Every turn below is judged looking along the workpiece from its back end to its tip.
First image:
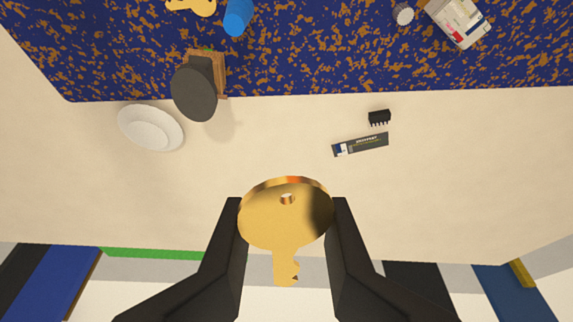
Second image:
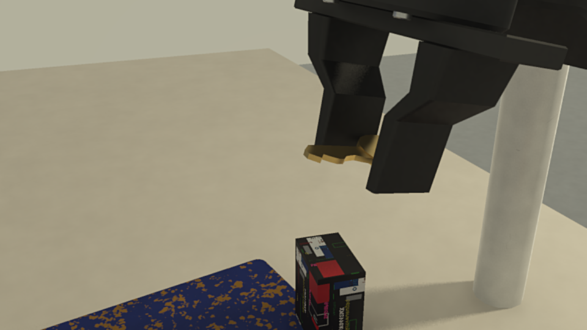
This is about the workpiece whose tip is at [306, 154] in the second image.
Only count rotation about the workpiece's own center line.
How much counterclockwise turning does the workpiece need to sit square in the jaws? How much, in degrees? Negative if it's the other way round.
-9
